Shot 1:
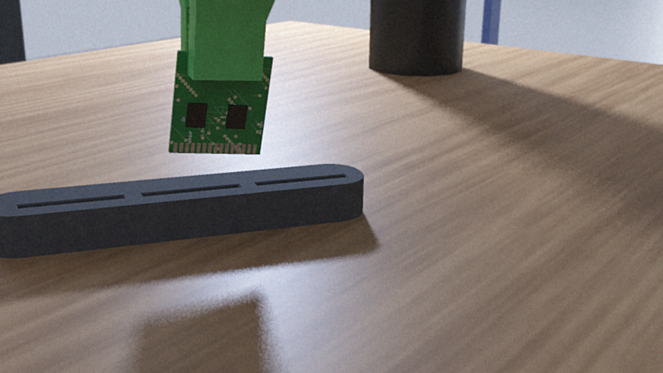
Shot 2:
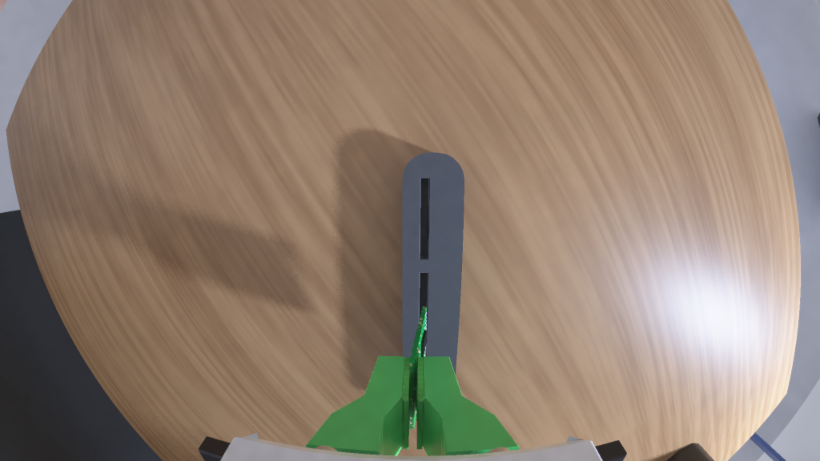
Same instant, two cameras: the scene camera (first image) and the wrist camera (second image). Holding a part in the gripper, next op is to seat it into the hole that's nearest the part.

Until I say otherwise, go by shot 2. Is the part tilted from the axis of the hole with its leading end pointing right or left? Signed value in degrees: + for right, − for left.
+8
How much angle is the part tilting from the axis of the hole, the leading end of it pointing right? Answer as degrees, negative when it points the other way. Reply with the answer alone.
+8
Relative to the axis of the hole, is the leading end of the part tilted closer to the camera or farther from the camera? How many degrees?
Closer, 6°
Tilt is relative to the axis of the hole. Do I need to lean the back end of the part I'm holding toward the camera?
Yes.
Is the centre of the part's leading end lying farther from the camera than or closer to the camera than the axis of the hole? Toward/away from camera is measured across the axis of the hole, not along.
Farther
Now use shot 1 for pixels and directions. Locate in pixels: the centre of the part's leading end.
[215, 153]
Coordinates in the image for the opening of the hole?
[191, 190]
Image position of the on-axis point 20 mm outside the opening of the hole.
[189, 134]
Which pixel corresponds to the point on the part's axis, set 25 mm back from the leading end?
[222, 85]
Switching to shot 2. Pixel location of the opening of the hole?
[423, 309]
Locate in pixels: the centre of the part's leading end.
[424, 339]
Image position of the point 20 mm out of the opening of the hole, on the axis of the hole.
[424, 329]
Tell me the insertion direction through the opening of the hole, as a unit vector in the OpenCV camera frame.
[0.02, -0.16, 0.99]
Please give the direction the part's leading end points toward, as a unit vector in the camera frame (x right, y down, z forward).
[0.15, -0.26, 0.95]
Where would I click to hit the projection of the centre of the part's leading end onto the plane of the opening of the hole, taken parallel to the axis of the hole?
[423, 326]
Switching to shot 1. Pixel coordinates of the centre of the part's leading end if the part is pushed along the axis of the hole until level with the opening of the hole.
[216, 187]
